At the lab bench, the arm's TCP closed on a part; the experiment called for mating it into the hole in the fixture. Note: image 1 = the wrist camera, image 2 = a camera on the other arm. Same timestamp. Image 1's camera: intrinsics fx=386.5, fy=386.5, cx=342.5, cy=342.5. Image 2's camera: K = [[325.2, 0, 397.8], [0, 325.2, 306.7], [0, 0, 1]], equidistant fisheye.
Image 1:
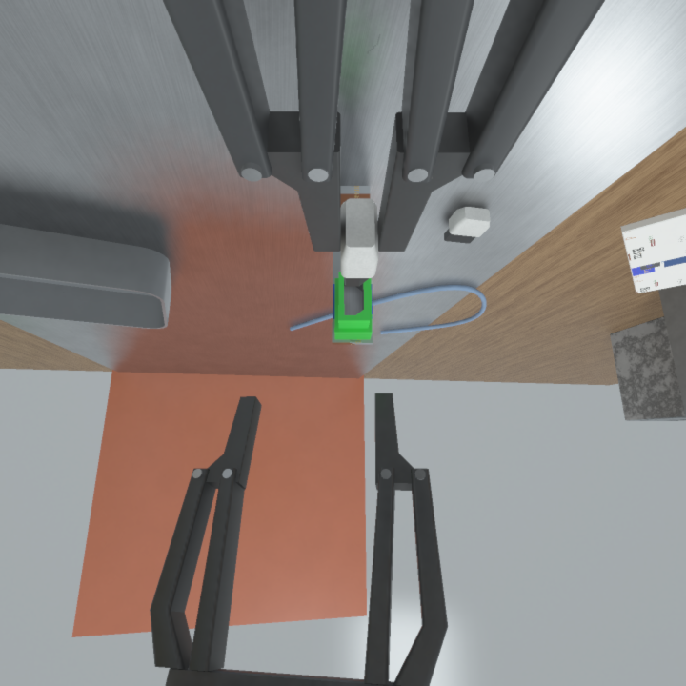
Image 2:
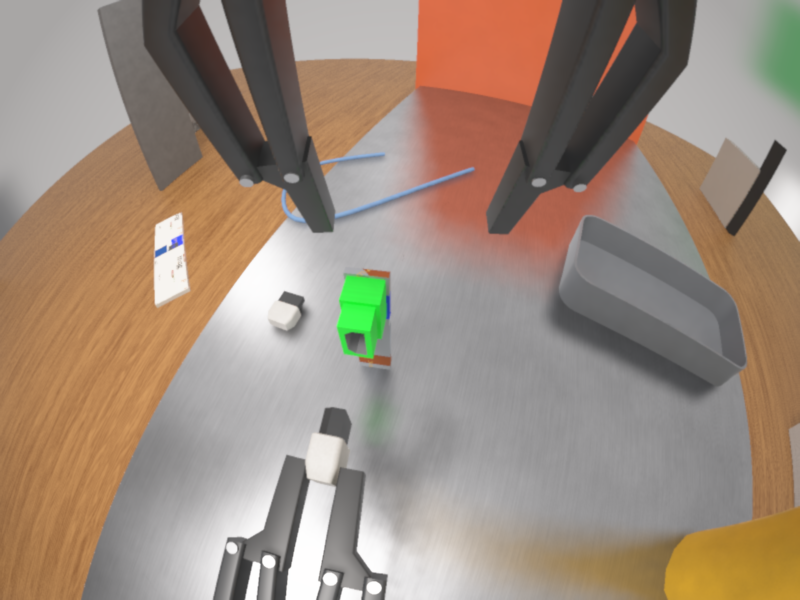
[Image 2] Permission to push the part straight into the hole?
Yes. It's lined up and straight, so push it straight in.
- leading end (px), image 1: [356, 263]
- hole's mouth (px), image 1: [354, 295]
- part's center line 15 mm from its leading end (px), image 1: [358, 244]
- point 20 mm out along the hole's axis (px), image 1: [355, 278]
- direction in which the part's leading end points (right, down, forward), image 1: [0.00, 0.24, 0.97]
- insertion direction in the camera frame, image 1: [0.00, 0.25, 0.97]
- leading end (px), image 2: [338, 414]
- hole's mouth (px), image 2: [355, 343]
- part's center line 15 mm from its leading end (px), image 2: [330, 449]
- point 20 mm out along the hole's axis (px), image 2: [346, 382]
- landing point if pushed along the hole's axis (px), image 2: [355, 343]
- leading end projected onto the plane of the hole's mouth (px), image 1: [353, 295]
